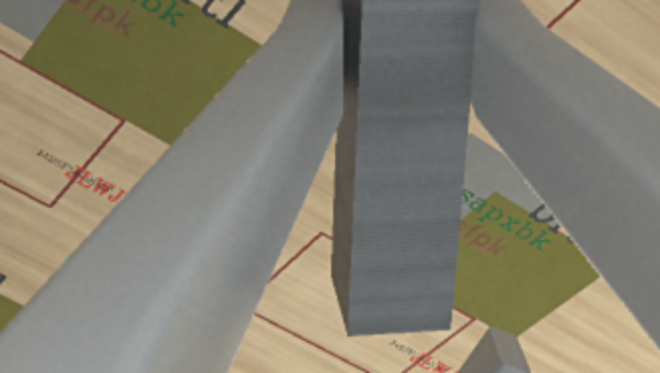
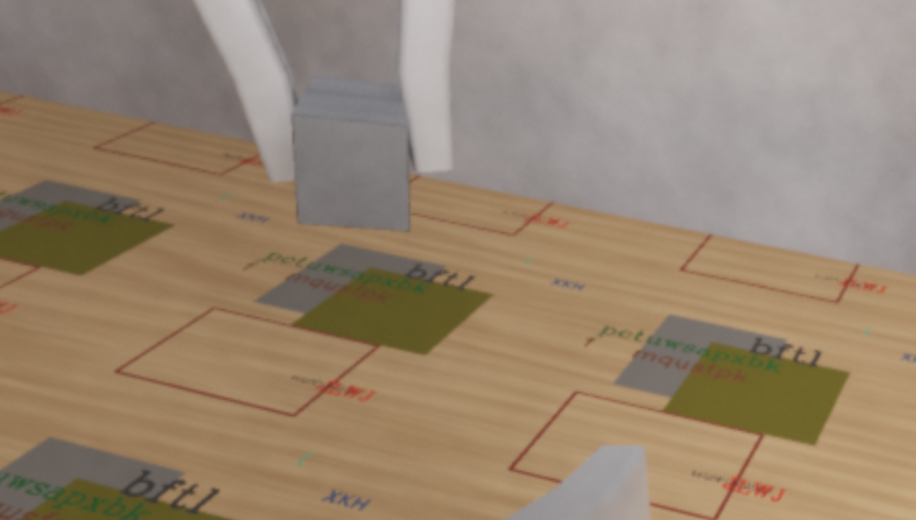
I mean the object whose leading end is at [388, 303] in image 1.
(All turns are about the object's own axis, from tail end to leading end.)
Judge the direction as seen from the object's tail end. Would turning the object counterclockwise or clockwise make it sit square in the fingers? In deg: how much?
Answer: 9 degrees clockwise
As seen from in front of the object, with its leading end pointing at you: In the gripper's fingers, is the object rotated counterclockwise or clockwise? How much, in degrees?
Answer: 9 degrees clockwise
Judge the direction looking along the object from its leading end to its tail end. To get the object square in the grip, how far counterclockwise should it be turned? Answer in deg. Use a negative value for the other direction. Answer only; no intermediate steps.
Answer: 9
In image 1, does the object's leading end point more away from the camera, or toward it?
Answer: away
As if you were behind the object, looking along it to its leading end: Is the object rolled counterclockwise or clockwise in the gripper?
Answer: counterclockwise
